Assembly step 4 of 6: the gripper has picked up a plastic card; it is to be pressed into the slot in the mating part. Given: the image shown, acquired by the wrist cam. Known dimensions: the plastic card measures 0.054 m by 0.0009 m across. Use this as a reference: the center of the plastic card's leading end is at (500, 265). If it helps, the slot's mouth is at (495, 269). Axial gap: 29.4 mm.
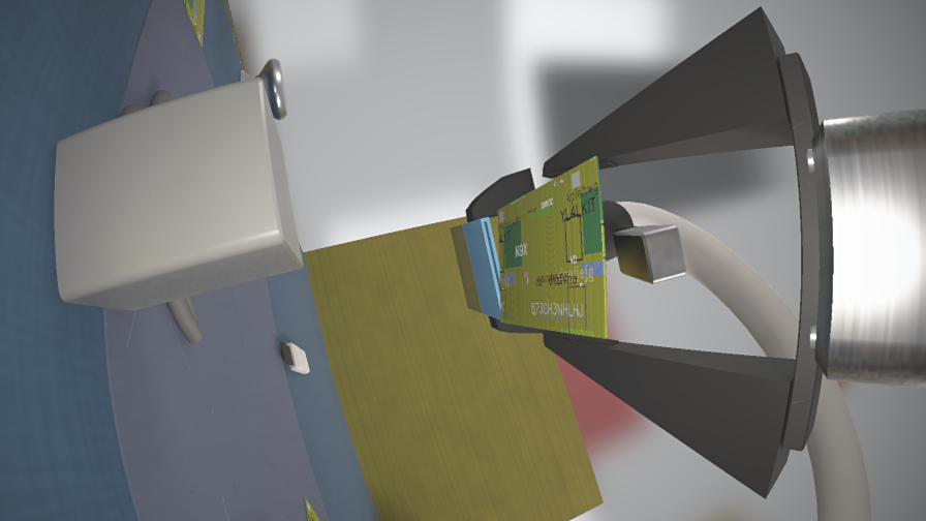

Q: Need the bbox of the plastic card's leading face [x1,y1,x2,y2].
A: [497, 212, 502, 319]
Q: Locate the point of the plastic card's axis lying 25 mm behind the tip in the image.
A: (521, 261)
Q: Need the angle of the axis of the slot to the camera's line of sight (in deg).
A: 21
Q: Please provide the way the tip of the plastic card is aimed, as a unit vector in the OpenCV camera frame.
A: [-0.27, 0.08, 0.96]
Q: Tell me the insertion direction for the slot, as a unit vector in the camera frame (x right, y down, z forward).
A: [-0.28, 0.00, 0.96]
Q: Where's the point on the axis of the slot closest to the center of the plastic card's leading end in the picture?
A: (517, 270)
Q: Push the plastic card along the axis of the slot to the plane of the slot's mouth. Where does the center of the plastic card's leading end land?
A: (480, 265)
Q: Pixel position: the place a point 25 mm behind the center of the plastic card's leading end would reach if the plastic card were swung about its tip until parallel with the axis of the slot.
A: (521, 266)
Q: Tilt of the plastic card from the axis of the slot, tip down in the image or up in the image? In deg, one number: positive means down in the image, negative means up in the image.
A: +5
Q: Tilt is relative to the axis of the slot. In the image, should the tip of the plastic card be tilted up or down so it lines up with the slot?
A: up
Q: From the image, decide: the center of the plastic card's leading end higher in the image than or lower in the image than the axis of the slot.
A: Higher
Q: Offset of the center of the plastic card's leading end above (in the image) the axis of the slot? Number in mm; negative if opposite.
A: +2.0
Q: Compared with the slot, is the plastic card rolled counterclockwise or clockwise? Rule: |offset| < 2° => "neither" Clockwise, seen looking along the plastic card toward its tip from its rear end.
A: Clockwise
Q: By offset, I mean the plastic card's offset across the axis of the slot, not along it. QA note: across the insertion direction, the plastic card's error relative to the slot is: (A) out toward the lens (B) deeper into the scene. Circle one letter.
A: A
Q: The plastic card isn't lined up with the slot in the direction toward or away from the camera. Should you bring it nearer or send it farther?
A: Farther
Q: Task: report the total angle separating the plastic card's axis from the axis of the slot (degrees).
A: 5
